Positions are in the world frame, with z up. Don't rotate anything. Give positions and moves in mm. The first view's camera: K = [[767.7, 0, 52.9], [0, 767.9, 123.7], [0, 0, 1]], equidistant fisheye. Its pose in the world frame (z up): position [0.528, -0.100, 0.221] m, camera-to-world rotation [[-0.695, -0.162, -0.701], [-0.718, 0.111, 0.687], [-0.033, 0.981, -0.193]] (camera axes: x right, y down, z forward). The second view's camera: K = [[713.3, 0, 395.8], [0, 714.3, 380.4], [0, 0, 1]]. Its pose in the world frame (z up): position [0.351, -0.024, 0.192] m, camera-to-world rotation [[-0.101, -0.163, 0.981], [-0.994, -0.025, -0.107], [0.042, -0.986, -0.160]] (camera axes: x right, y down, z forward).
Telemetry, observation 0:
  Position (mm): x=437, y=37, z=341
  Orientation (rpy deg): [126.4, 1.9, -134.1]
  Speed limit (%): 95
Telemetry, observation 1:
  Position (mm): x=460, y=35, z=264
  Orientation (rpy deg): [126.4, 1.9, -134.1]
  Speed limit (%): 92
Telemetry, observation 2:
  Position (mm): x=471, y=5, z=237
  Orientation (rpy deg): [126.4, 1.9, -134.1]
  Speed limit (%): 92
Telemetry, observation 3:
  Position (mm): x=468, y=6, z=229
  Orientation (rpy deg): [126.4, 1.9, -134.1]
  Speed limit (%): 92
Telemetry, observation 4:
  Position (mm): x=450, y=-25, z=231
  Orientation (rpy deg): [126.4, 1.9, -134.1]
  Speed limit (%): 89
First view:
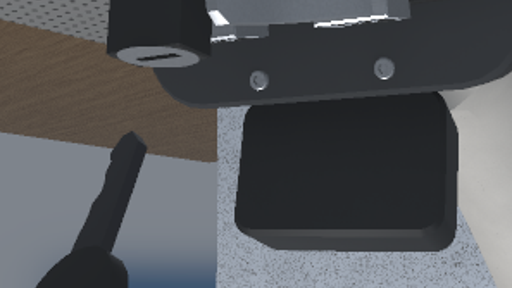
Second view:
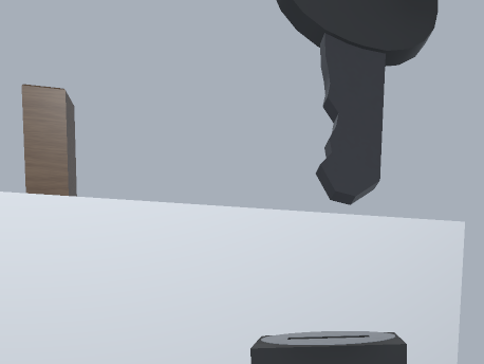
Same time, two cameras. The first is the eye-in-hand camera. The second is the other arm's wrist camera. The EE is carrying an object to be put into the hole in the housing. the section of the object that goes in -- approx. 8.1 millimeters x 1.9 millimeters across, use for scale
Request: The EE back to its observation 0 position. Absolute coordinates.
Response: x=437, y=37, z=341
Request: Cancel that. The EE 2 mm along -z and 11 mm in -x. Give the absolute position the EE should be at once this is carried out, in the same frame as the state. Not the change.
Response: x=439, y=-25, z=229
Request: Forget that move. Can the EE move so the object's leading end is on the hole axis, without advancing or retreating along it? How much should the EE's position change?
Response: x=-8, y=2, z=0
